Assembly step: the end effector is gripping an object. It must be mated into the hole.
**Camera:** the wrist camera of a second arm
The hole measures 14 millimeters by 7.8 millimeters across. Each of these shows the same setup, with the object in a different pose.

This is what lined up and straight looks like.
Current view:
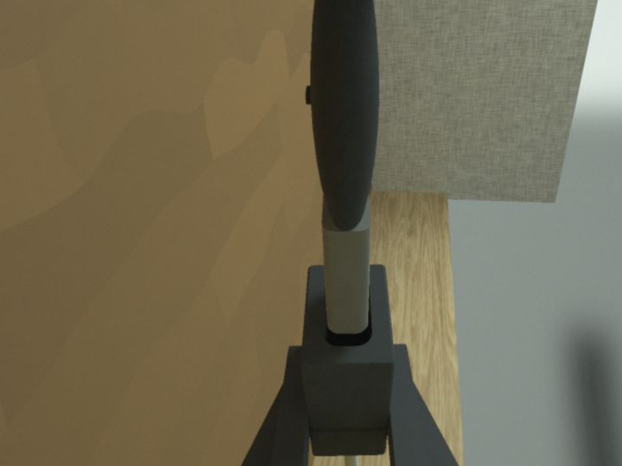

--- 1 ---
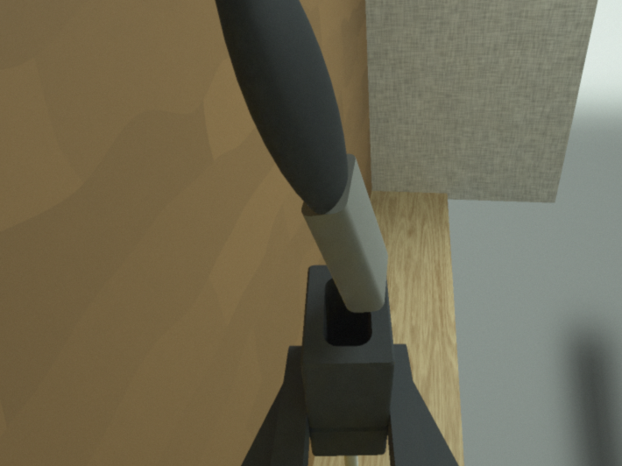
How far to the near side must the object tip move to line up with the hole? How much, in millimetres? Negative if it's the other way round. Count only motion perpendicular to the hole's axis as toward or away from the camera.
2.5
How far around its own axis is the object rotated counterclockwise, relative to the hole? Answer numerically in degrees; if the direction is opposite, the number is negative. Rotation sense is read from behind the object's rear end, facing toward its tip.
-8
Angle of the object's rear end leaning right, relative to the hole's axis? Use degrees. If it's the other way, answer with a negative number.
-16
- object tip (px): [368, 281]
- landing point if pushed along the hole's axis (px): [368, 296]
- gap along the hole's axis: 4.0 mm
